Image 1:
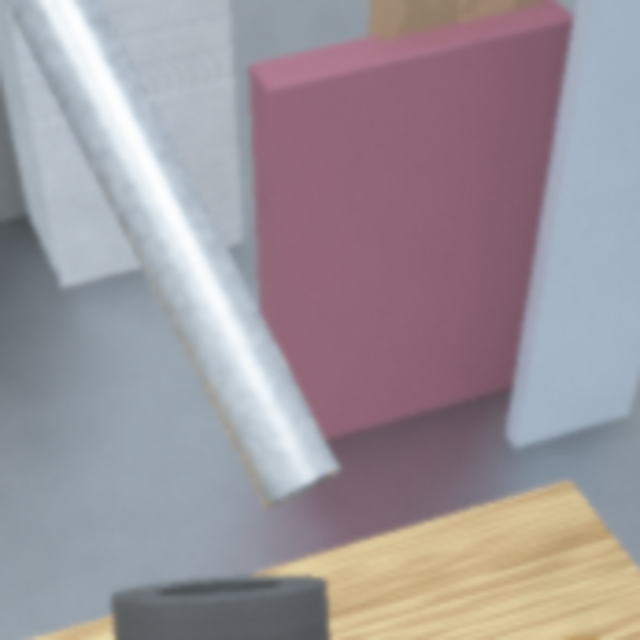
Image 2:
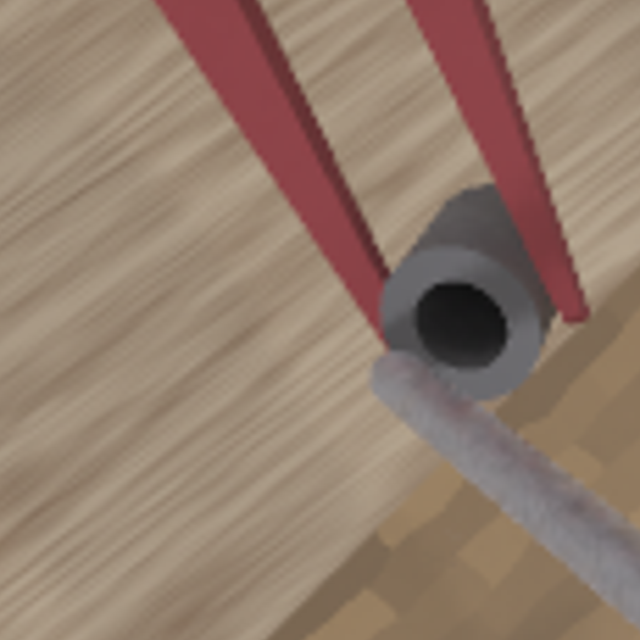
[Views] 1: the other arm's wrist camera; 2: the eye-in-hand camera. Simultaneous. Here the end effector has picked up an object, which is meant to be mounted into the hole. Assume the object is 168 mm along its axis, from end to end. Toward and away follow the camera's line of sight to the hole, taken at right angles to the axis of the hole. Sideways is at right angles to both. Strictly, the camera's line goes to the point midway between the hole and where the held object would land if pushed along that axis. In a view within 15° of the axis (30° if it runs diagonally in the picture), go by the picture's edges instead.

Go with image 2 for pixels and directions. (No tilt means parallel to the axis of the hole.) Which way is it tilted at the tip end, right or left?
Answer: left
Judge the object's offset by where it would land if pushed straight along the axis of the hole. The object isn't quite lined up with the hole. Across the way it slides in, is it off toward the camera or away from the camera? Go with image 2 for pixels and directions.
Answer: away
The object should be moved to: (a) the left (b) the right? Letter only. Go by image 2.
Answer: b
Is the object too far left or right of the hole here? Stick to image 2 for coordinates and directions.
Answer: left
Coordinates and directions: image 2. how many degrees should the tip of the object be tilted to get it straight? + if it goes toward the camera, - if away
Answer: +16.3°
